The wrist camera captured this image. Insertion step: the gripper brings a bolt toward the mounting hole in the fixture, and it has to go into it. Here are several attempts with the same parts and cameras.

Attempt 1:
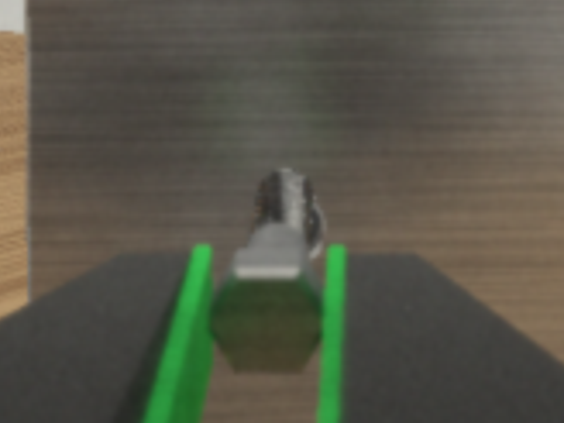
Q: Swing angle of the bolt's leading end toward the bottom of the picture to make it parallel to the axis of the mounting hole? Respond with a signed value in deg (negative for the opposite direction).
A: 7
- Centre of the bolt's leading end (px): (285, 194)

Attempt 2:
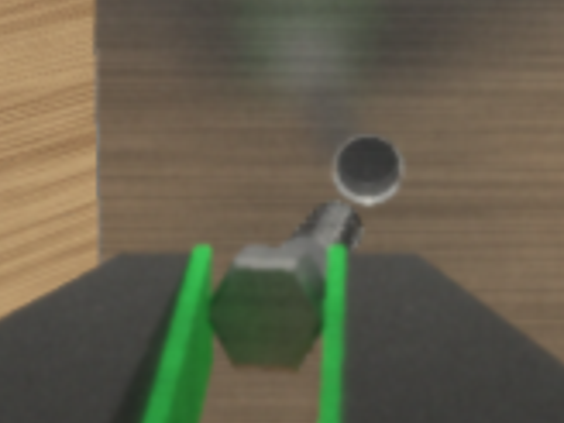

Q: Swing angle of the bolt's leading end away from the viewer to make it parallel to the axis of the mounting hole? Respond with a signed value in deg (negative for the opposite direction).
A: -7
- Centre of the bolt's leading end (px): (335, 228)
